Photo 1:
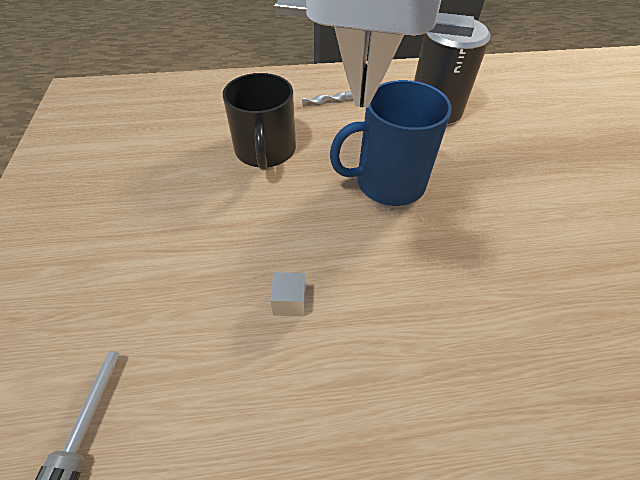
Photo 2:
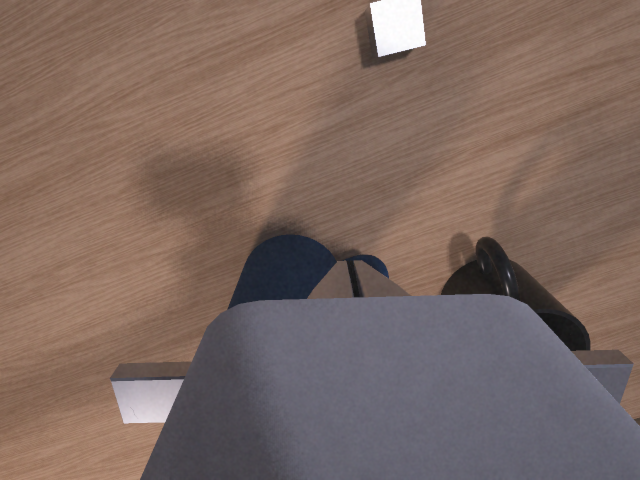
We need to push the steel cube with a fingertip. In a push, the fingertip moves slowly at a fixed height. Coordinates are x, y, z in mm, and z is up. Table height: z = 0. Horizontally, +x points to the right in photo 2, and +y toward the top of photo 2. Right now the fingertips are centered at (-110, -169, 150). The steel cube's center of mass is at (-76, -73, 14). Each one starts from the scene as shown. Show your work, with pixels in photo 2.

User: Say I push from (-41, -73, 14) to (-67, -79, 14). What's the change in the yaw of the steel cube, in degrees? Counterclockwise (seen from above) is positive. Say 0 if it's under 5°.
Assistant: Center of mass: (394, 27)
Path: (451, 27) to (407, 38)
Looking along the push, its line passes 8 mm left of the center of mass.
Pushing on the left turns it clockwise.
Answer: -20

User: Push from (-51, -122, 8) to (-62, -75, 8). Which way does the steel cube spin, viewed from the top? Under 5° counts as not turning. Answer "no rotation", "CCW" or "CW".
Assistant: Center of mass: (394, 27)
Path: (424, 109) to (414, 32)
Looking along the push, its line passes 13 mm right of the center of mass.
Pushing on the right turns it counterclockwise.
Answer: CCW
